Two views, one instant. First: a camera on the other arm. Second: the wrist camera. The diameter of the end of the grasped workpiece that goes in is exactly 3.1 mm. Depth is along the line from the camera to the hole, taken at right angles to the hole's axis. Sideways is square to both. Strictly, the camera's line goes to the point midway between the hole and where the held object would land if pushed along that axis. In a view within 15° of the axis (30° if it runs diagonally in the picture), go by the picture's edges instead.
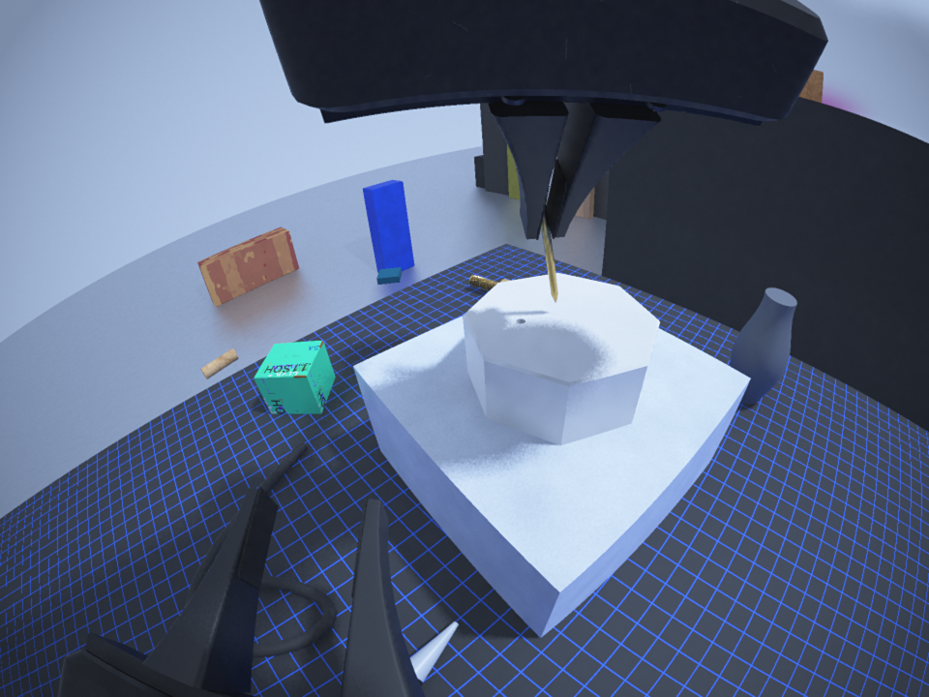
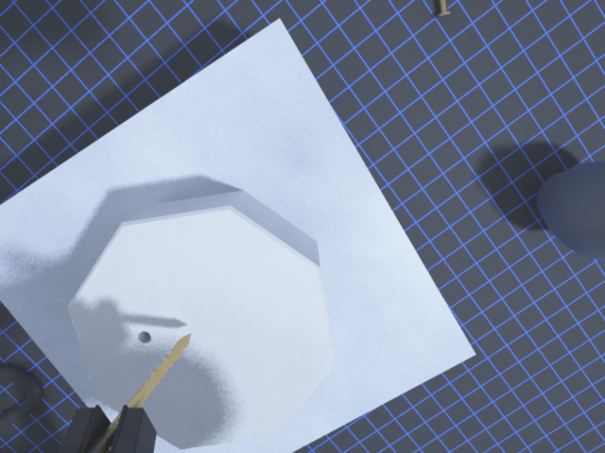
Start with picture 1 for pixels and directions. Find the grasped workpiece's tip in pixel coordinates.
(555, 302)
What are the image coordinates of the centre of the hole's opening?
(520, 320)
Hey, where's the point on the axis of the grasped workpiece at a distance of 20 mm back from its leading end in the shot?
(550, 260)
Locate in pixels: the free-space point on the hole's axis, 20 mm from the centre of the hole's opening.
(520, 274)
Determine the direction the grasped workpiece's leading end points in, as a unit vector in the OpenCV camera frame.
[0.24, 0.72, 0.65]
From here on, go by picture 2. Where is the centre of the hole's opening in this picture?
(144, 337)
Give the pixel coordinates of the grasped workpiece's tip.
(190, 333)
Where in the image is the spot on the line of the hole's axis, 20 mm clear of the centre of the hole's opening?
(117, 374)
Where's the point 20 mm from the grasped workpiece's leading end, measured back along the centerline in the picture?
(157, 376)
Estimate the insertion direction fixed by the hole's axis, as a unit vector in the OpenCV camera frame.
[0.00, -0.22, 0.97]
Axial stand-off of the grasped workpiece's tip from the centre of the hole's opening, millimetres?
4.6 mm
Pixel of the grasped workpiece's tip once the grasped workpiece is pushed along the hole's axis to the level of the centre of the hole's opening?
(194, 326)
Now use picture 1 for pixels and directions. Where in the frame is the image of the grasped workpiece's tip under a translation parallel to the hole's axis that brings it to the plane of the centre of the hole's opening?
(555, 312)
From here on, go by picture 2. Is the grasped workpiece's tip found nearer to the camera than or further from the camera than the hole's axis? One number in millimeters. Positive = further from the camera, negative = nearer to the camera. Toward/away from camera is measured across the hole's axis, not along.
-11.3
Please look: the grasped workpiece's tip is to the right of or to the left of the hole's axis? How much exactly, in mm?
10.8 mm right
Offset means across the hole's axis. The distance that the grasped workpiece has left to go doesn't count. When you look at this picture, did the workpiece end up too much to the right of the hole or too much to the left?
right
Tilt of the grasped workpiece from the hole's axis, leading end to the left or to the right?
Right
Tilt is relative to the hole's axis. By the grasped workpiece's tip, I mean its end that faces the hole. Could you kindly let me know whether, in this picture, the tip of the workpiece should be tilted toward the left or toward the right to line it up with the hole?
The tip should be tilted toward the left.
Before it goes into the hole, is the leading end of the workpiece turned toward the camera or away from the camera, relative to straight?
toward
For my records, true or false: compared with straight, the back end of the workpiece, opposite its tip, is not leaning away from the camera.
False
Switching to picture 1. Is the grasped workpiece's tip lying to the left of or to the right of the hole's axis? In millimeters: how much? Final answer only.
13.8 mm right
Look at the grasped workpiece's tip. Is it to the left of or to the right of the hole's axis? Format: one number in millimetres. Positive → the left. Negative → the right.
-13.8
